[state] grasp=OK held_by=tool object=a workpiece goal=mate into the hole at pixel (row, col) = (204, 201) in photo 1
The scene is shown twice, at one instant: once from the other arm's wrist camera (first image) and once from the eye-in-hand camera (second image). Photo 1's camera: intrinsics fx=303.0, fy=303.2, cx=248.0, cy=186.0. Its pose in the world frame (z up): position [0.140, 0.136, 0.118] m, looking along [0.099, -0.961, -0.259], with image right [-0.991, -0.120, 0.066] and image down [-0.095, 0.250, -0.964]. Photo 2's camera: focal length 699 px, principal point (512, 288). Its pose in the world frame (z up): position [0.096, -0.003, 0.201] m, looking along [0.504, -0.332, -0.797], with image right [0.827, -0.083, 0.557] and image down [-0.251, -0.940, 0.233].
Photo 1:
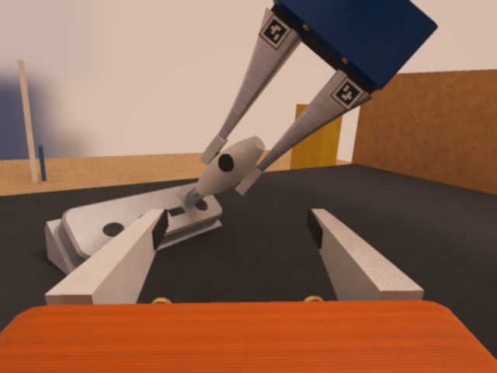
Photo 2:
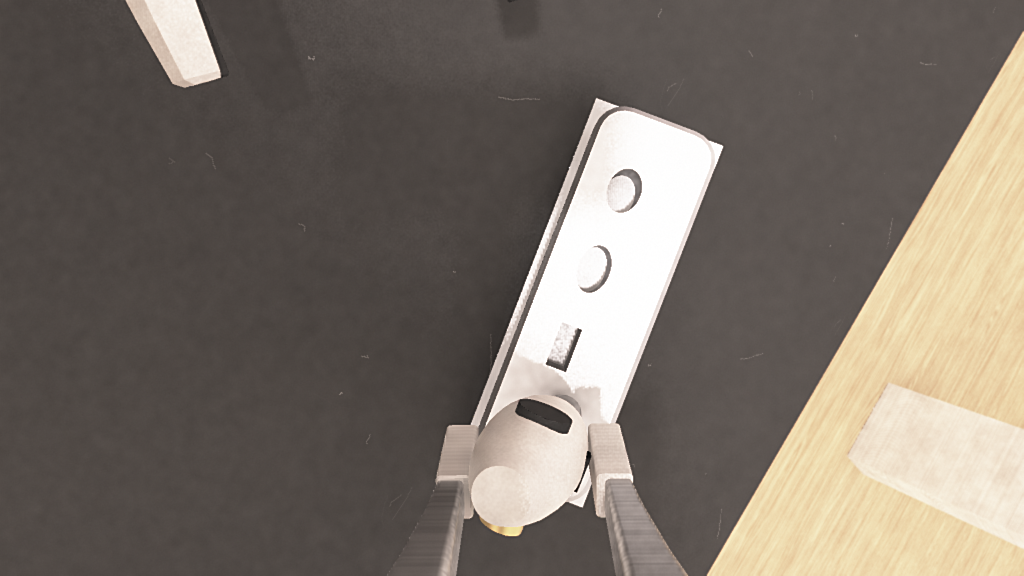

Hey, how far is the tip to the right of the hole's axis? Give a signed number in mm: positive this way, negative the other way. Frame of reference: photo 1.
-10

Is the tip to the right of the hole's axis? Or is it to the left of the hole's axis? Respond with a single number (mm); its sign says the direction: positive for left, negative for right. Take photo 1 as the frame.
10

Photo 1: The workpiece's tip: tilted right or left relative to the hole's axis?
left

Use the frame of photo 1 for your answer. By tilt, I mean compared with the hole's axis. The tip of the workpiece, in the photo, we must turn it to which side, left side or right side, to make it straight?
right

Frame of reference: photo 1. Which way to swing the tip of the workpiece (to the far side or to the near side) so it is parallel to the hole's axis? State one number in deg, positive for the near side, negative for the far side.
1

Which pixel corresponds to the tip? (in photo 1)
(191, 198)

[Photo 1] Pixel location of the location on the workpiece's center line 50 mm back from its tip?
(226, 170)

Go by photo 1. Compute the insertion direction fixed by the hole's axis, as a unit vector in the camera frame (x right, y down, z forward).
[-0.54, 0.63, 0.56]

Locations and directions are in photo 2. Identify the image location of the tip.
(562, 413)

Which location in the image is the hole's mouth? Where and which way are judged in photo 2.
(533, 424)

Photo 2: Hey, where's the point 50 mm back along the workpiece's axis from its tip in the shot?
(535, 450)

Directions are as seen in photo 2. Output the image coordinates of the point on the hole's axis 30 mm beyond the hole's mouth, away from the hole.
(534, 445)

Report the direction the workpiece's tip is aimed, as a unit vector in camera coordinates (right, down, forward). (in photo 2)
[0.22, -0.02, 0.98]

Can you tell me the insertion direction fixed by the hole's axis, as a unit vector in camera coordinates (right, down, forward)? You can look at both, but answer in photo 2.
[0.03, -0.01, 1.00]

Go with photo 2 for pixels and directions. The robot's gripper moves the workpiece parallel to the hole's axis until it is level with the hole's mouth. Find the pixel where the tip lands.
(562, 412)

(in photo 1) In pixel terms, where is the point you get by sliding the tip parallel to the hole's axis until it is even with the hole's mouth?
(190, 199)

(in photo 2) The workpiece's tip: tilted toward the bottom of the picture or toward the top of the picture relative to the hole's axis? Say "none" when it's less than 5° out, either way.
none
